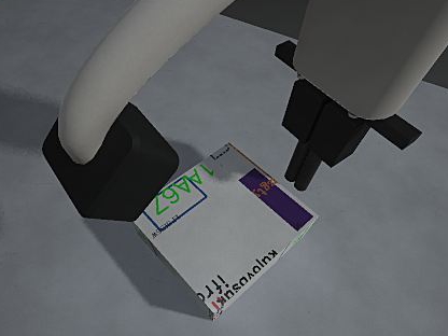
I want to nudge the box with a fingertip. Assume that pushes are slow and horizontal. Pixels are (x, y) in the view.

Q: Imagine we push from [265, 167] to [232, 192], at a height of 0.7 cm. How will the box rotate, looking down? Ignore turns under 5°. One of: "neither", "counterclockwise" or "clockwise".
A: counterclockwise
